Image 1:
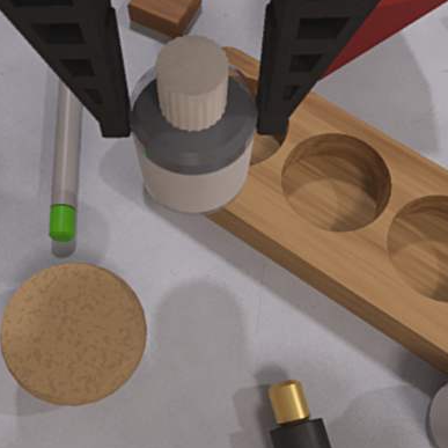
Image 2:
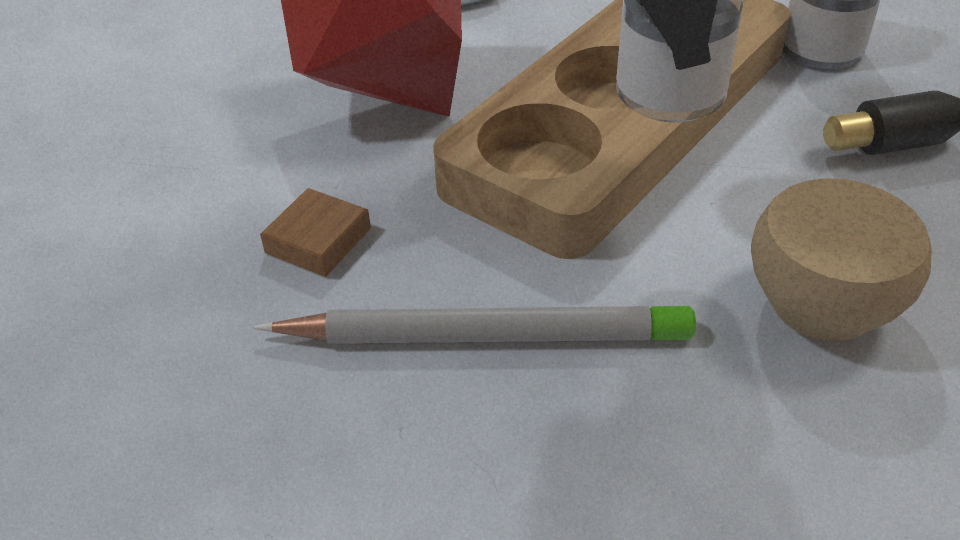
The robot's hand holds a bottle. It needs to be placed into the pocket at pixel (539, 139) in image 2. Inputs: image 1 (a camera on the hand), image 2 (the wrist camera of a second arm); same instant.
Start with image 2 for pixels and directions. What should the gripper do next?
Move the bottle 37.4 mm left and 11.1 mm away from the camera. Then guide it straight in.
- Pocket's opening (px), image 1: (236, 120)
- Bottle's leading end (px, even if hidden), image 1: (195, 171)
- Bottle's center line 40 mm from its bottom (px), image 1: (192, 76)
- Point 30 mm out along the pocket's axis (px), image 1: (243, 60)
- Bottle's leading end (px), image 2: (670, 94)
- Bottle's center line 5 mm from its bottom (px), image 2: (672, 79)
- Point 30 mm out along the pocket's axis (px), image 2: (540, 56)
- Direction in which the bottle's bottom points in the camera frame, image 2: [0.03, 0.71, 0.70]
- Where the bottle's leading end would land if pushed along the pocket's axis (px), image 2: (660, 169)
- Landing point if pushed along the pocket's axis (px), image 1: (196, 210)
